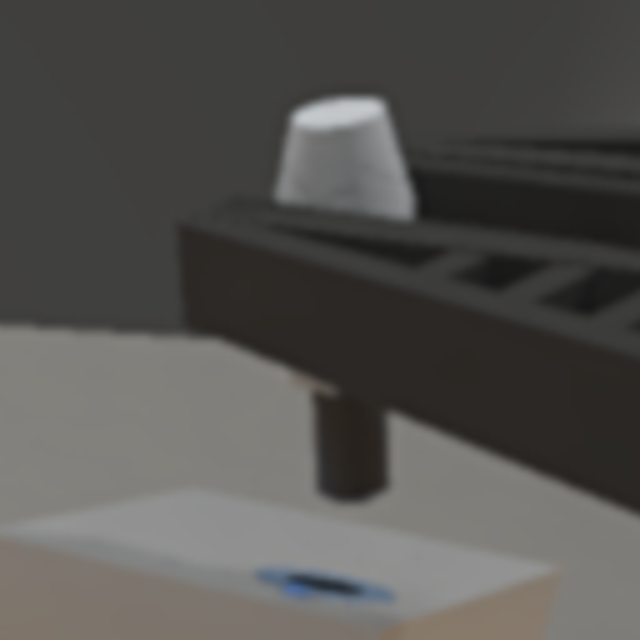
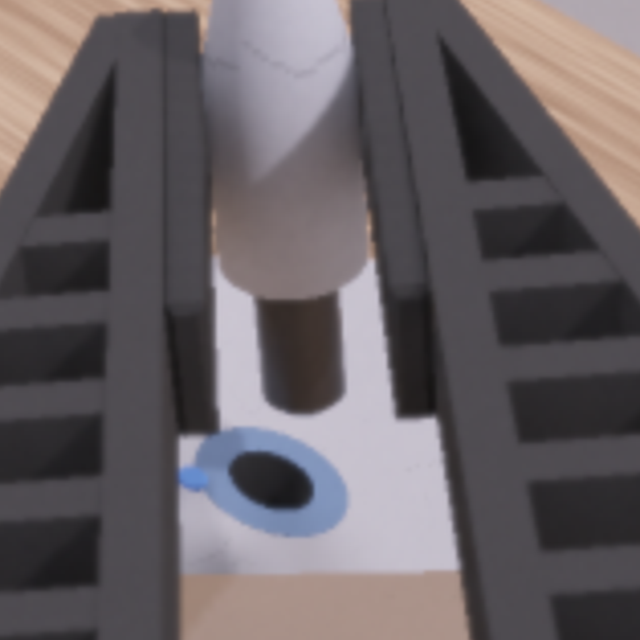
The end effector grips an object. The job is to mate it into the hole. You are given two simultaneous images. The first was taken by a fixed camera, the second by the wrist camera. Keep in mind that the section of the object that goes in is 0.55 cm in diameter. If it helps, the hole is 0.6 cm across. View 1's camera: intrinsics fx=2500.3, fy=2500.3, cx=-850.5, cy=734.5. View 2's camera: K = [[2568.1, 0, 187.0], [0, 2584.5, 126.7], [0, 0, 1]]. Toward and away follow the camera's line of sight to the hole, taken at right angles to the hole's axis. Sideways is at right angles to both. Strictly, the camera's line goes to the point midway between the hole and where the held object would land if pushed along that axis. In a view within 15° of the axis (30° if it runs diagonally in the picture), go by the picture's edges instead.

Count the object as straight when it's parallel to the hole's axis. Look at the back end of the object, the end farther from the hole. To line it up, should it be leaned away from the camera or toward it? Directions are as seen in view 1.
Away
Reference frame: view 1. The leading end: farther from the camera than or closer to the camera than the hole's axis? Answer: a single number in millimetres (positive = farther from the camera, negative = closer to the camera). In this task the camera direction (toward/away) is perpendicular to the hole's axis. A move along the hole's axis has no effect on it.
-0.5
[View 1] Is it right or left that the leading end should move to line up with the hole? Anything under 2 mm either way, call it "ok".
ok
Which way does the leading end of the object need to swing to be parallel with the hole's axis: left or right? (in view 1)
Left
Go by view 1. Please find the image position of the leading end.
[353, 495]
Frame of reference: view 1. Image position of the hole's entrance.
[324, 585]
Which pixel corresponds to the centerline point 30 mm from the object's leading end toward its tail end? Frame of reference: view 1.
[338, 131]
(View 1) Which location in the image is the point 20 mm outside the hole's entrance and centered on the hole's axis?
[383, 340]
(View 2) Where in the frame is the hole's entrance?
[271, 481]
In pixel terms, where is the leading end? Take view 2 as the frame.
[304, 398]
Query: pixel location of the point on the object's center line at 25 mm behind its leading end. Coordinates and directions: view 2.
[277, 60]
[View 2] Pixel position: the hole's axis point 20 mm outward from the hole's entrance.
[363, 238]
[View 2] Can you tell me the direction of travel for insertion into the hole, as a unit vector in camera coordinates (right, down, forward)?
[-0.27, 0.82, 0.51]
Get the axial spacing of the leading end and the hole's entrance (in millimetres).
7.6 mm
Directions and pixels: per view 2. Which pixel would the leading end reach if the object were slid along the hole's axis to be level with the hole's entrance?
[271, 487]
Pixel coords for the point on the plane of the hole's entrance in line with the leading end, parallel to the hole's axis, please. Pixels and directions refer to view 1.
[331, 587]
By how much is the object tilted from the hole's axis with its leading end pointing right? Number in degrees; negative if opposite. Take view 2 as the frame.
20.3
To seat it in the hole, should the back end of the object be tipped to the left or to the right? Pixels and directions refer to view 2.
right
